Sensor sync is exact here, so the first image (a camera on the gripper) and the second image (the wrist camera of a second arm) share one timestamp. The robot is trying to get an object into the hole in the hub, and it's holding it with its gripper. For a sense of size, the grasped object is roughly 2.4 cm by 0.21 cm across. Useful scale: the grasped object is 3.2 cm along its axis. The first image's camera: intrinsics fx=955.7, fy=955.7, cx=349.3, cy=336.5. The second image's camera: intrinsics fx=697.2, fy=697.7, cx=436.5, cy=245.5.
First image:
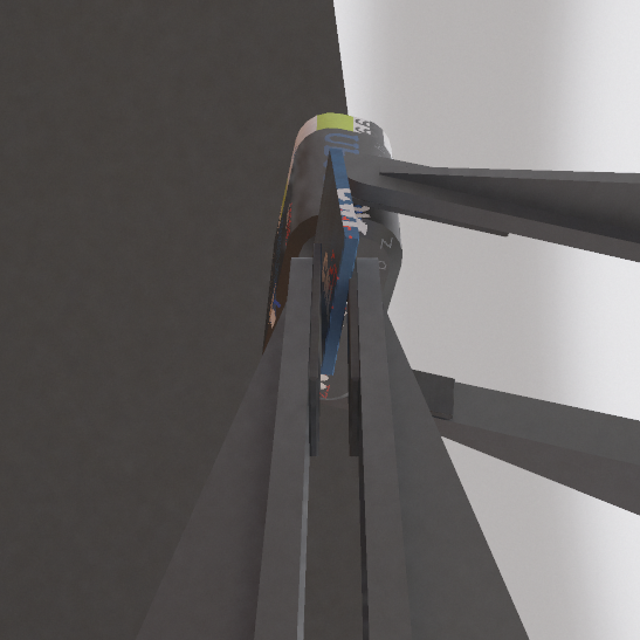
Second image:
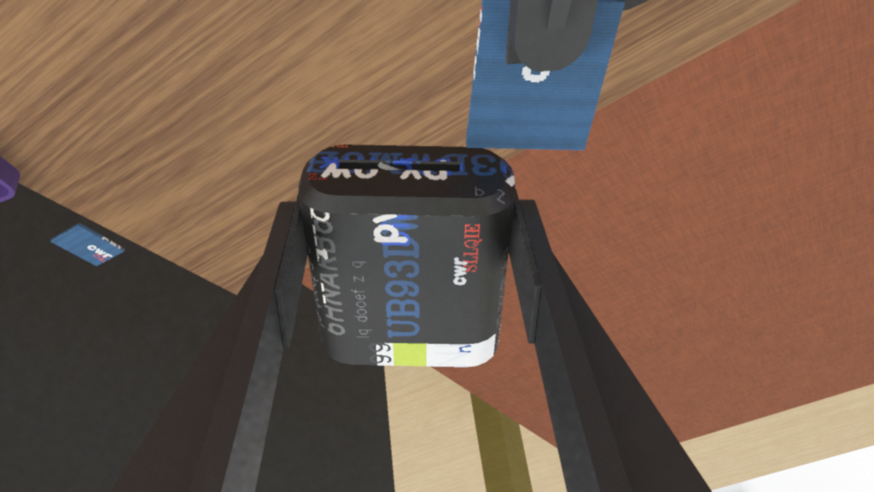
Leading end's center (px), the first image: [324, 212]
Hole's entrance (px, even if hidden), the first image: [319, 325]
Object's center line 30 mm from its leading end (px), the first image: [337, 302]
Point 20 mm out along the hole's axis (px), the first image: [317, 391]
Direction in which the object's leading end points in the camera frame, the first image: [-0.09, -0.55, 0.83]
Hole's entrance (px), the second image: [399, 165]
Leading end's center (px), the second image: [525, 146]
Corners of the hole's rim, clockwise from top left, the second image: [339, 160], [460, 162], [460, 170], [337, 167]
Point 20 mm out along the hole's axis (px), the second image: [396, 75]
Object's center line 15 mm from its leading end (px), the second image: [537, 82]
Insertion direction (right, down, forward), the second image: [-0.01, 0.73, 0.68]
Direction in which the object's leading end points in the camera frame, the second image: [-0.06, 0.68, 0.73]
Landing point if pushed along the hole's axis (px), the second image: [524, 155]
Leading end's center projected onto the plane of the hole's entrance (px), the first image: [325, 206]
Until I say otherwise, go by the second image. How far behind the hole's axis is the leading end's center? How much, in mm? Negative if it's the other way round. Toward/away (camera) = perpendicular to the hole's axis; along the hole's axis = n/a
5.3
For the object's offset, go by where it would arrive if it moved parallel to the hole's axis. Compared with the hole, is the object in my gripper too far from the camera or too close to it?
It's too far from the camera.
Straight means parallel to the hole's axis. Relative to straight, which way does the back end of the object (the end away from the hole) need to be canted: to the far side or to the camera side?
Far side
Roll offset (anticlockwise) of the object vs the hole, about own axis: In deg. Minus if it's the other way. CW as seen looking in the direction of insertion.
3
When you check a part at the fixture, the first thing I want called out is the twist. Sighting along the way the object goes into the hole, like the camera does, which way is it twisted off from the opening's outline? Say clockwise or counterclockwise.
counterclockwise
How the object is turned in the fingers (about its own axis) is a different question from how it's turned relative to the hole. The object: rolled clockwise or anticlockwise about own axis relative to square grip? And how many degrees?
Clockwise, 9 degrees
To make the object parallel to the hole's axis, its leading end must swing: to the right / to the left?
Right
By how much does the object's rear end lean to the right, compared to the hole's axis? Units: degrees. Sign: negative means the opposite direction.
3
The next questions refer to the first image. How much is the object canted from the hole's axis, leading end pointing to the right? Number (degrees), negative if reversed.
-4
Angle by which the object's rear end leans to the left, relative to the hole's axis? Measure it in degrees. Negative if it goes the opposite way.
-4
